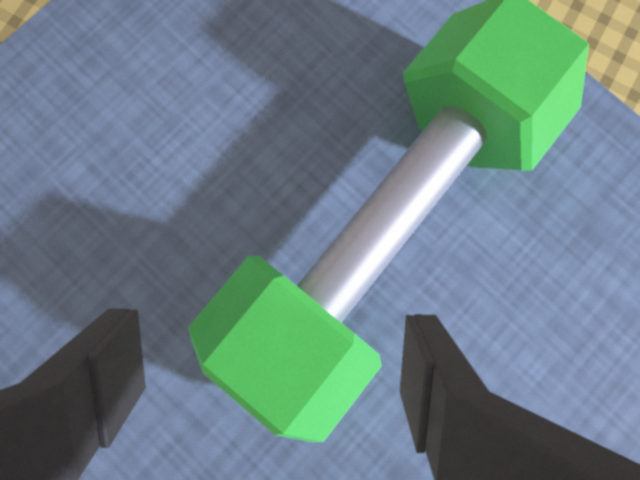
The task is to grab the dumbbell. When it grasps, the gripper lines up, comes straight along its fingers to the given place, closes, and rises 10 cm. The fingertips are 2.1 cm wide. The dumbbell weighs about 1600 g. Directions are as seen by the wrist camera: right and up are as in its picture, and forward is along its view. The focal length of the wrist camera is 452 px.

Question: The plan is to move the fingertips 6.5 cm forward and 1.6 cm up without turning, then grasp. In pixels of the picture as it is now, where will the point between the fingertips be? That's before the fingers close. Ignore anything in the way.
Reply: (290, 267)

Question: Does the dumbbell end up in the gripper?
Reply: No.
